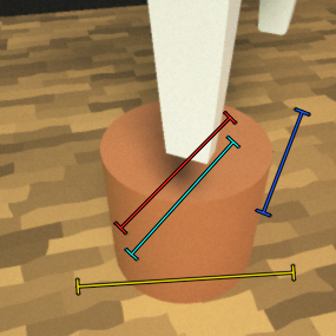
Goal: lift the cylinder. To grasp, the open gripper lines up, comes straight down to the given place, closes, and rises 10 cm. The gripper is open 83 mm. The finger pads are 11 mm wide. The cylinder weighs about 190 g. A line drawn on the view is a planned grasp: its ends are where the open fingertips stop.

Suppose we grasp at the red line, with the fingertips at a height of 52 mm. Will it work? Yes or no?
Yes
